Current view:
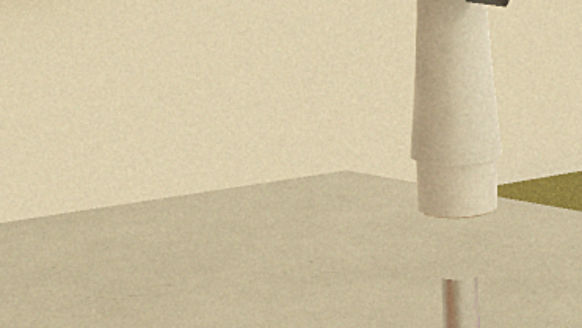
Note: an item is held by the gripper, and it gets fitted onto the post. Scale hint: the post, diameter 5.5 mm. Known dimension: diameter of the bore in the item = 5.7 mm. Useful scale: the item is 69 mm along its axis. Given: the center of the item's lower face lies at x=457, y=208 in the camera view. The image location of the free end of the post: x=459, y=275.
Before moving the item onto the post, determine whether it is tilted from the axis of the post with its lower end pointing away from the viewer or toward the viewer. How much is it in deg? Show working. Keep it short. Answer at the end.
If it were straight, the item would be seen about 80° from end-on
It's seen about 74° from end-on
Its top leans 80 - 74 = 6° toward the viewer, so its lower end points away from the viewer
Final answer: away, 6 deg
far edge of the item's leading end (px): x=457, y=197
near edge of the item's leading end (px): x=457, y=219
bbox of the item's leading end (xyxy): [417, 197, 497, 219]
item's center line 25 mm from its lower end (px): x=452, y=37
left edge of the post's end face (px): x=441, y=276
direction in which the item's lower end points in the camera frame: [0.02, 0.98, 0.21]
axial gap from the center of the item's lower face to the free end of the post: 10.2 mm
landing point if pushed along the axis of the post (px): x=459, y=277
